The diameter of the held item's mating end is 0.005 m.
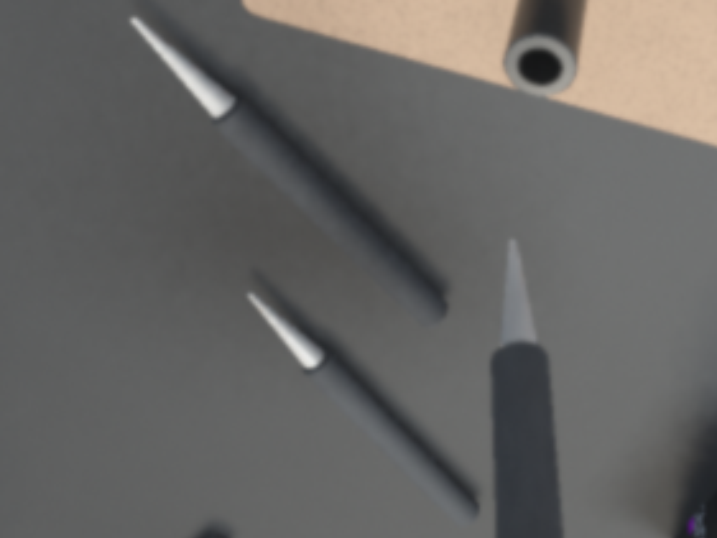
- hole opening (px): (540, 67)
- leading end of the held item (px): (512, 242)
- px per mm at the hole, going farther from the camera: 5.2
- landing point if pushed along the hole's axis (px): (536, 116)
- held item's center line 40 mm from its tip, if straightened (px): (471, 464)
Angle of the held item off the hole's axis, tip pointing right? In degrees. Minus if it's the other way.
-9
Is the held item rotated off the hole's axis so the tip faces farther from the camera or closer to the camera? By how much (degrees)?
farther, 3 degrees
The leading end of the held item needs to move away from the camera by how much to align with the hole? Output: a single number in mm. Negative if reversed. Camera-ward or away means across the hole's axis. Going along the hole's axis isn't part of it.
-10
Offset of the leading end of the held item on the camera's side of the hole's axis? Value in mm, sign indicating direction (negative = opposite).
-10
